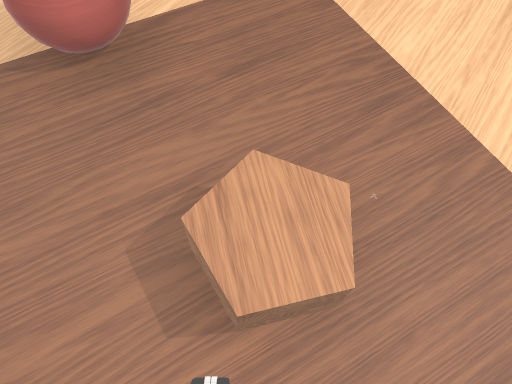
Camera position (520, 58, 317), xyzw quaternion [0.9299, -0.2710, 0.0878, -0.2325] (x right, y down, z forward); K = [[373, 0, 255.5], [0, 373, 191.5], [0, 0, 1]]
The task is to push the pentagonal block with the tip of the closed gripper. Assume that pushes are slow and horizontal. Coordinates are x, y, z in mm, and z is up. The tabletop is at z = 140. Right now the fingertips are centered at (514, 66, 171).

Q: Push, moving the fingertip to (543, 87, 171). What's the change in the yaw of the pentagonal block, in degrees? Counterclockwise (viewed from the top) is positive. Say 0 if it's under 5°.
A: 0

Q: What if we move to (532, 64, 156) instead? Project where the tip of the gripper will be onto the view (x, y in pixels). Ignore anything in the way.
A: (255, 362)

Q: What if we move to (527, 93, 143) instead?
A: (211, 312)

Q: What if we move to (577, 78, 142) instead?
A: (318, 282)
